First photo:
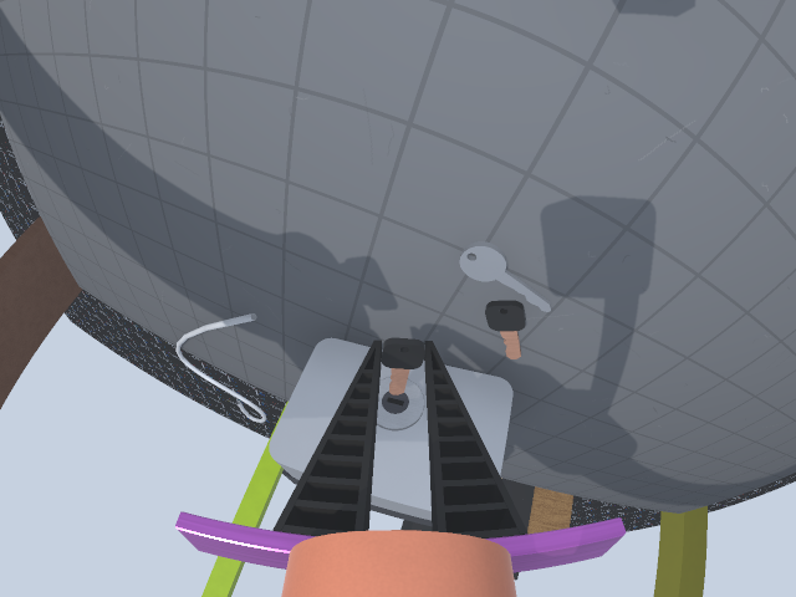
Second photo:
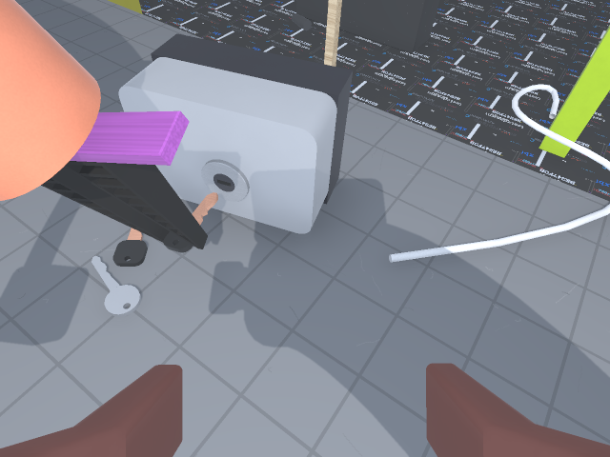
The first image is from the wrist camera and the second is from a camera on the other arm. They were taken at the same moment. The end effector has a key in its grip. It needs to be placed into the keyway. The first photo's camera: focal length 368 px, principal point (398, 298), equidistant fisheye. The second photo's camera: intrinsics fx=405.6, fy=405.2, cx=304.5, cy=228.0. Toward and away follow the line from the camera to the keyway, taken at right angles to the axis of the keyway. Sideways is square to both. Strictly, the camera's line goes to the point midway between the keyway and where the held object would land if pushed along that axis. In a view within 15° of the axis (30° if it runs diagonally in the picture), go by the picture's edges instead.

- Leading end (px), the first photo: (395, 393)
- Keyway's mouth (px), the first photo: (395, 401)
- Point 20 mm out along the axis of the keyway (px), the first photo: (394, 384)
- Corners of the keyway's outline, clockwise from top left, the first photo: (387, 397), (404, 401), (402, 406), (386, 401)
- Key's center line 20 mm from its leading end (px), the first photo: (399, 372)
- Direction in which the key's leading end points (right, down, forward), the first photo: [-0.11, 0.70, 0.71]
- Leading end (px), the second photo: (215, 194)
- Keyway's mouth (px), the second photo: (224, 182)
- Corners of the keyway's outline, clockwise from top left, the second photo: (217, 179), (230, 183), (231, 186), (217, 182)
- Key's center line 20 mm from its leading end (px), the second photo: (197, 217)
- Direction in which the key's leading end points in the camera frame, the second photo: [0.42, -0.74, 0.53]
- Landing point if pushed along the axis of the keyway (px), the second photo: (224, 182)
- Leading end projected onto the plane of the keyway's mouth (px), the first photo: (395, 401)
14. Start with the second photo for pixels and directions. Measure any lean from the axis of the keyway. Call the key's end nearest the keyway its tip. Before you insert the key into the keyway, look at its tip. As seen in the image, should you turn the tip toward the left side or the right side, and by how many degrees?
The left side, 2 degrees
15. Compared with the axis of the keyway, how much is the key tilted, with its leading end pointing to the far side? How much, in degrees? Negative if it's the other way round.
-7
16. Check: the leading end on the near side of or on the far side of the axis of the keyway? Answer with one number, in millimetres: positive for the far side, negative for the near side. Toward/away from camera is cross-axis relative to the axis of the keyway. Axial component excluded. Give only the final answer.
-0.1
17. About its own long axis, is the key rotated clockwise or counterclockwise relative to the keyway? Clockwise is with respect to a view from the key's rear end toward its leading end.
Counterclockwise
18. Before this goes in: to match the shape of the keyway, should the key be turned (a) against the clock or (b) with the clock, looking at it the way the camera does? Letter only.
b
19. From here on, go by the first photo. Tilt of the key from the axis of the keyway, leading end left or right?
Left
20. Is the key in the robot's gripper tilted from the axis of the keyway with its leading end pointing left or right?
Left
